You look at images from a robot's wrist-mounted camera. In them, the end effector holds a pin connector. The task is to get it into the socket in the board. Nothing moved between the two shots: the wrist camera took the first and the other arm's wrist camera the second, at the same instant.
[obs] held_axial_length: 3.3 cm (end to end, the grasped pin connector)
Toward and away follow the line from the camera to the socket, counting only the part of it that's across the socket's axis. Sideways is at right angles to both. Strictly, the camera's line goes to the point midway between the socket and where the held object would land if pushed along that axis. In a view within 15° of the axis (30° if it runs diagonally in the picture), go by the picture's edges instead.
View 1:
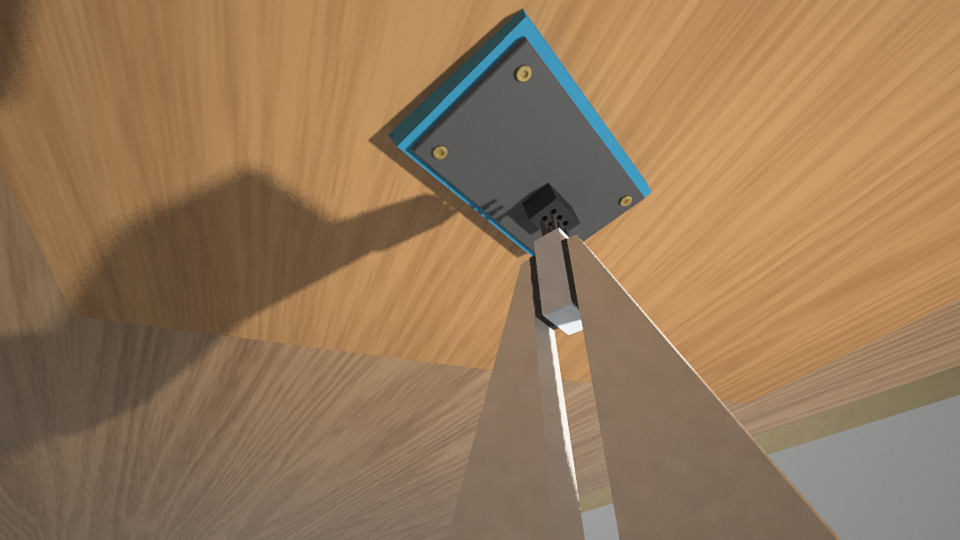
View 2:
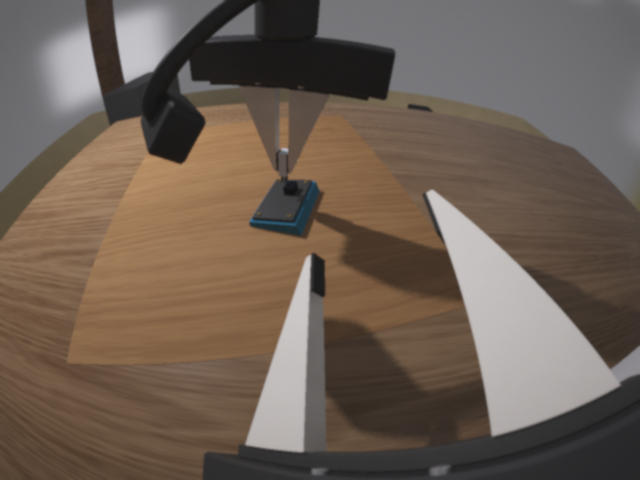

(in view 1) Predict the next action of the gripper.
Tilt the pin connector's rear end 11 deg right, pivoting on its tip. Move the pin connector 0.8 mm right and 8.2 mm to the far side. Then guide it straight in.
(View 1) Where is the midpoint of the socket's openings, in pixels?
(555, 221)
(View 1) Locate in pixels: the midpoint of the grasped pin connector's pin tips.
(554, 225)
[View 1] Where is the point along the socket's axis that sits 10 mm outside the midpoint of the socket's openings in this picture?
(565, 241)
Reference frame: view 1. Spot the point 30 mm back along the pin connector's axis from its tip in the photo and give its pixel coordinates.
(568, 310)
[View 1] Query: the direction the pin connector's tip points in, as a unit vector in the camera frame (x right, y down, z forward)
[0.00, -0.76, 0.65]
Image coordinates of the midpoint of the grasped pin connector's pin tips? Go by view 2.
(284, 180)
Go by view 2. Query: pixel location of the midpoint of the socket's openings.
(290, 184)
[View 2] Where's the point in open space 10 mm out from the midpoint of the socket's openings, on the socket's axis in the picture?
(288, 176)
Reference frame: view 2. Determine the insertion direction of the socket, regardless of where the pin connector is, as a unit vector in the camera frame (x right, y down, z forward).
[0.09, 0.73, 0.68]
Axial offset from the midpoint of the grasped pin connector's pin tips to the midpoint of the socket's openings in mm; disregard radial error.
10.3 mm
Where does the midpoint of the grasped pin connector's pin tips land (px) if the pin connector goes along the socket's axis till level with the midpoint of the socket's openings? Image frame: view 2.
(286, 188)
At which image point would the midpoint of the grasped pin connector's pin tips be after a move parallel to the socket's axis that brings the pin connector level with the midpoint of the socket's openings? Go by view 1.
(544, 204)
